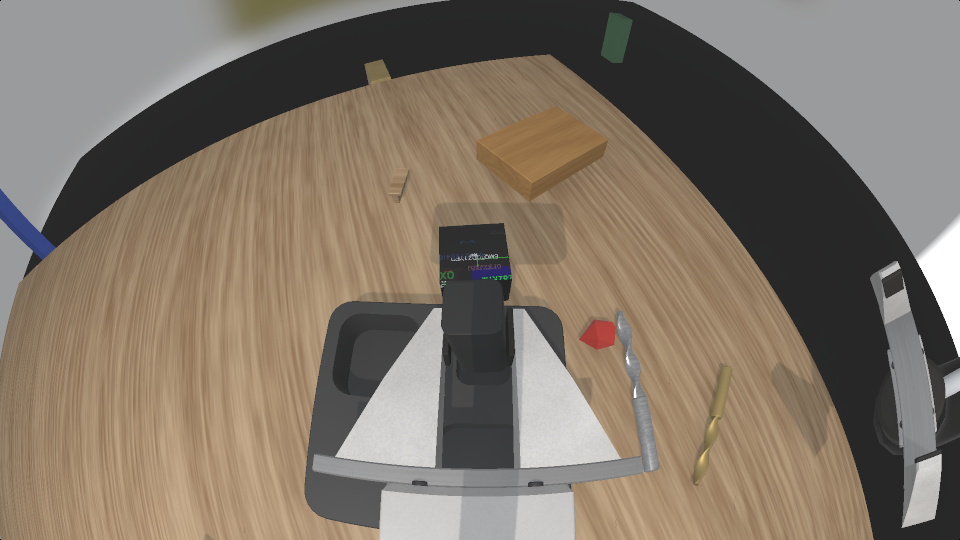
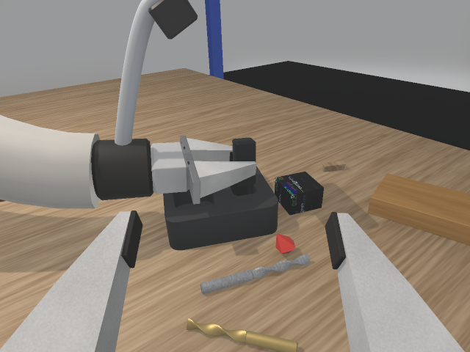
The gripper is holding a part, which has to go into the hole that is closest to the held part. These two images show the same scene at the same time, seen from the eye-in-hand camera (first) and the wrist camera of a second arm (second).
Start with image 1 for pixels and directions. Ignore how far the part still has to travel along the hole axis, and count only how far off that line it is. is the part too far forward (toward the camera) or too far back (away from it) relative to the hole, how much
too far back, 2 mm
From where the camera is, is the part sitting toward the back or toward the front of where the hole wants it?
back
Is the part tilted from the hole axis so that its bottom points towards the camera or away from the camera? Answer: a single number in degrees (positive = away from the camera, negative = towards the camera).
-1
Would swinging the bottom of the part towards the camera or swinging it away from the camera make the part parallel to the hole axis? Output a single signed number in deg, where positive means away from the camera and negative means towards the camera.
+1
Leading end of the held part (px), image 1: [483, 350]
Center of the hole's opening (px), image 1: [483, 359]
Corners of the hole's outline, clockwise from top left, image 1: [458, 333], [510, 334], [510, 385], [455, 384]
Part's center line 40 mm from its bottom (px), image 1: [473, 309]
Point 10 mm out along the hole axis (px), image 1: [484, 352]
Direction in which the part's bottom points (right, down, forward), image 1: [0.10, 0.55, 0.83]
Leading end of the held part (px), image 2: [244, 181]
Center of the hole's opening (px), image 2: [243, 188]
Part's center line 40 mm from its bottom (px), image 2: [243, 143]
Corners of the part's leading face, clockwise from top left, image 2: [232, 179], [251, 176], [256, 184], [237, 186]
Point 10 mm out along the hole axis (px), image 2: [243, 180]
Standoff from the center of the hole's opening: 8 mm
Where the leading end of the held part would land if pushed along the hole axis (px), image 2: [244, 188]
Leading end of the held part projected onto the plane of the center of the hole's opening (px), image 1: [483, 356]
